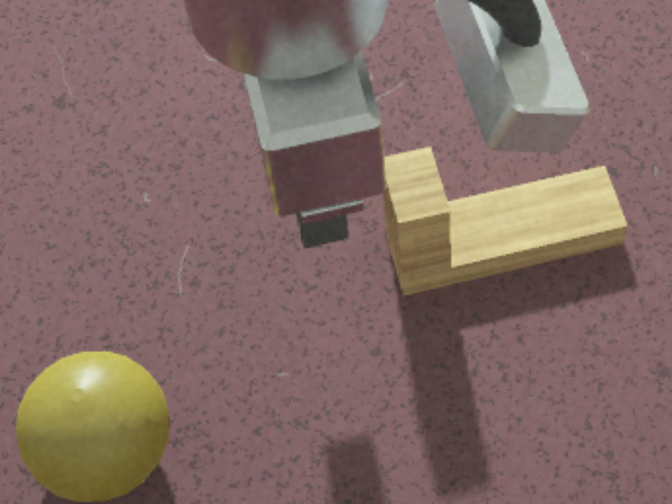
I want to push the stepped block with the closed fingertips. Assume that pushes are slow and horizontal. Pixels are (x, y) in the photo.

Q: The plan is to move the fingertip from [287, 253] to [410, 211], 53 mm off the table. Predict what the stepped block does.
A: It slides along with almost no turn.
